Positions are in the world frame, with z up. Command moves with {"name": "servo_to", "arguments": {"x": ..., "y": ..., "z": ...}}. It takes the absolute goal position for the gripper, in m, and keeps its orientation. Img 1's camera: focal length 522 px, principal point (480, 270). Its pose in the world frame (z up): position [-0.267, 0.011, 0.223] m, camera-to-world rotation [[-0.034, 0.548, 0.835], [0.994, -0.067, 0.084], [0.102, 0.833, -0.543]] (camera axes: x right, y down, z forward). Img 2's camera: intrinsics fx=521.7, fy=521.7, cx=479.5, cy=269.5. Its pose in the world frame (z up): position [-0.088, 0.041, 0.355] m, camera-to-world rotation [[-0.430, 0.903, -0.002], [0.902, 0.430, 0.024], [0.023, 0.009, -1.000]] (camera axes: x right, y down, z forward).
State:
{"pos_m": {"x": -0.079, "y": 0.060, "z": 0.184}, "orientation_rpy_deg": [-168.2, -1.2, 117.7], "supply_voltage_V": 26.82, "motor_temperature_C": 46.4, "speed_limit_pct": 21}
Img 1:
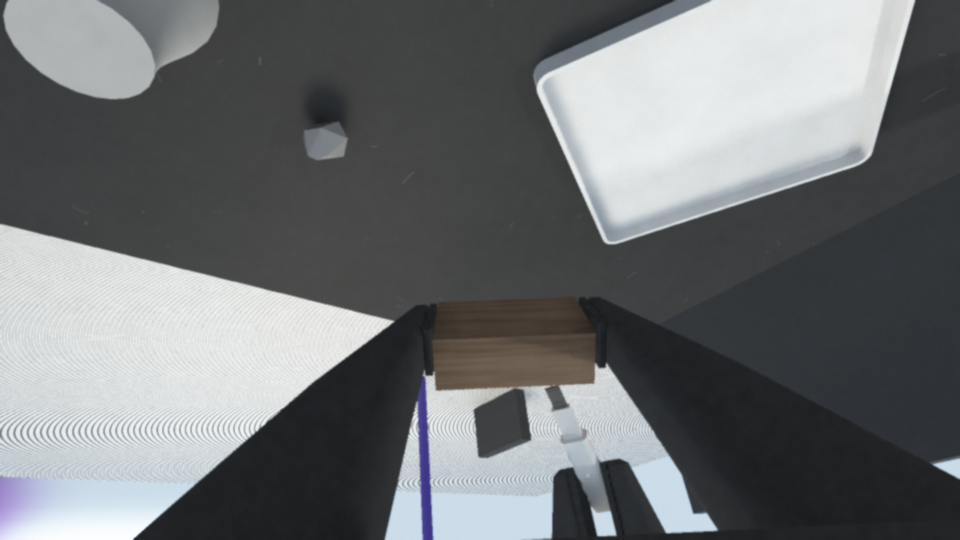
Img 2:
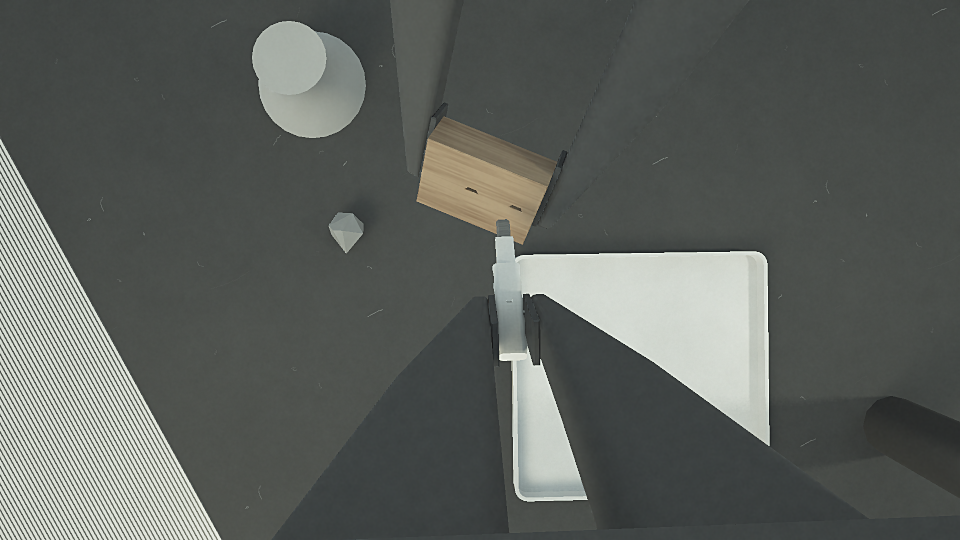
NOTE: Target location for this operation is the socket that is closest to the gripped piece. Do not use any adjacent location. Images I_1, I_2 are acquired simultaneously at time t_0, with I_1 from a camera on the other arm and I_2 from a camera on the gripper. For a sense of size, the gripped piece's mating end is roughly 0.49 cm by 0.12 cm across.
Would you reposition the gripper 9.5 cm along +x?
{"name": "servo_to", "arguments": {"x": 0.016, "y": 0.060, "z": 0.184}}
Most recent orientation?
[-168.2, -1.2, 117.7]
